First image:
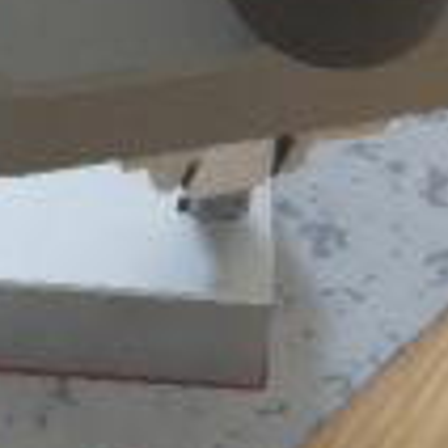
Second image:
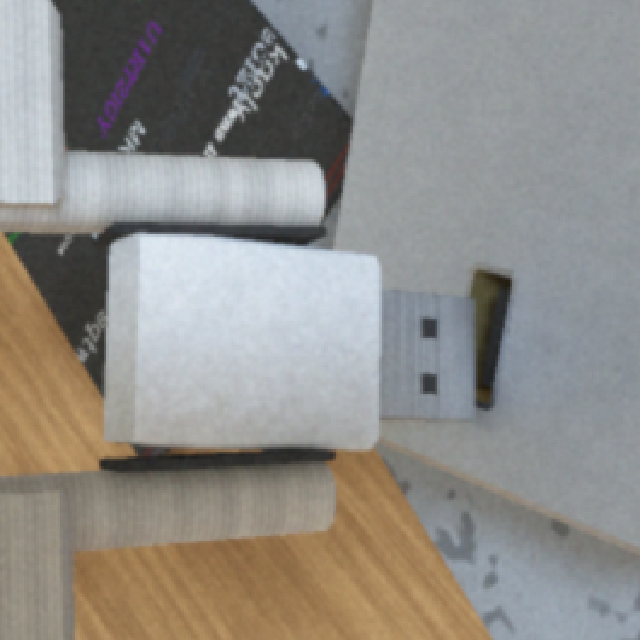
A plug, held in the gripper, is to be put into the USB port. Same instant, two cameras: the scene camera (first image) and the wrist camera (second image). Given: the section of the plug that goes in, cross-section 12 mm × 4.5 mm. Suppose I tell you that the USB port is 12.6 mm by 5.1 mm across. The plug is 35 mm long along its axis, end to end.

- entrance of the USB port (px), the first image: (205, 206)
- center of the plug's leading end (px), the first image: (219, 209)
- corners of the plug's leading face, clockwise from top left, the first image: (189, 206), (243, 195), (249, 213), (194, 223)
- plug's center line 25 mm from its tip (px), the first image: (229, 145)
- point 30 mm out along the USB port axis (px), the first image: (220, 108)
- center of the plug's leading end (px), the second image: (462, 360)
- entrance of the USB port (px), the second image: (482, 335)
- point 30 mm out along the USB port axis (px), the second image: (234, 332)
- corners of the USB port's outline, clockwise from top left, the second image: (475, 268), (513, 278), (490, 404), (453, 391)
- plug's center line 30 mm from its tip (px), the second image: (181, 342)
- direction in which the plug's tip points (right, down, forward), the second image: [0.82, 0.06, 0.57]
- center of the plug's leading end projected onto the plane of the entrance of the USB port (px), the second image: (468, 360)
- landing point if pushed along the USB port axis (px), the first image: (218, 212)
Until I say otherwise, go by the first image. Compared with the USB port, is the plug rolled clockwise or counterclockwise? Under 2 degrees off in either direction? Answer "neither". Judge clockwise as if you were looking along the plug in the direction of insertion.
counterclockwise
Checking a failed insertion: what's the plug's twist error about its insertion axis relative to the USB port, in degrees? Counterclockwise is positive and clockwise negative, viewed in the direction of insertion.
16.9°
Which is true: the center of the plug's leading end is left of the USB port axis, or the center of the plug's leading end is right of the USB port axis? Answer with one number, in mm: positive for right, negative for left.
2.9
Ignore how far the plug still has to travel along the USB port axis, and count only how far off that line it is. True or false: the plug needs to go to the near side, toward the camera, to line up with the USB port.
False
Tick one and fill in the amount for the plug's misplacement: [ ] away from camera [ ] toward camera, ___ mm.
Toward camera, 1.0 mm
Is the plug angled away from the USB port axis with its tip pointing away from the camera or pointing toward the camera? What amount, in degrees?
away, 10.3 degrees
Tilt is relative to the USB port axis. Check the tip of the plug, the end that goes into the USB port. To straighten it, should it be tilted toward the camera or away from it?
Toward the camera
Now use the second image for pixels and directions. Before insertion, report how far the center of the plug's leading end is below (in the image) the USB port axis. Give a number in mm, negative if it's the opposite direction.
2.4
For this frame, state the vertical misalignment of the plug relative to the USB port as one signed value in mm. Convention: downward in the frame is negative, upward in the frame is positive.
-2.4 mm
